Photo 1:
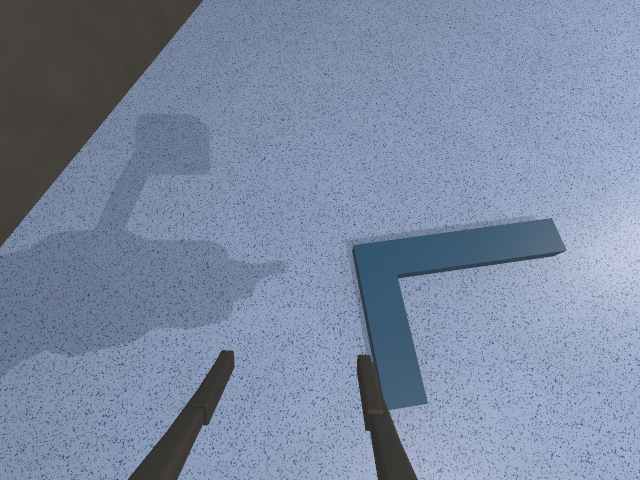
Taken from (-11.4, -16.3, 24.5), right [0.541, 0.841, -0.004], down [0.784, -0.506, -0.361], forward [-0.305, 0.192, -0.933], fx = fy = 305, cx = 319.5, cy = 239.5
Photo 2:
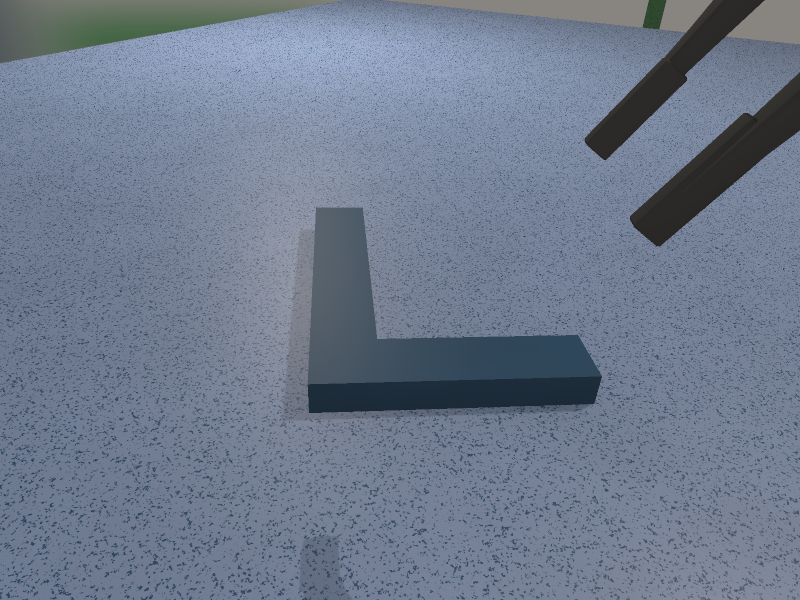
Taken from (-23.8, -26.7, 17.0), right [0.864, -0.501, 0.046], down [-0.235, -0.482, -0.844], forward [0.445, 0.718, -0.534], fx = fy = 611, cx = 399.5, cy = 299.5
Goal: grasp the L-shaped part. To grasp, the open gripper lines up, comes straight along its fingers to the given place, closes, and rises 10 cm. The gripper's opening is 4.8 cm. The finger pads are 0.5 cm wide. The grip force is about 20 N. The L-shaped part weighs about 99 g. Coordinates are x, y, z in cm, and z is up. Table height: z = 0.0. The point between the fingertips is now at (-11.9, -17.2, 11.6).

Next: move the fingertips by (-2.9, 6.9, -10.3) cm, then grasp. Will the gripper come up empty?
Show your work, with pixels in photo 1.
Open fingertips: (332, 273) and (393, 275)
Their height above the table: 1.3 cm
Way in: a finger hits the L-shaped part at (398, 281).
Answer: Yes
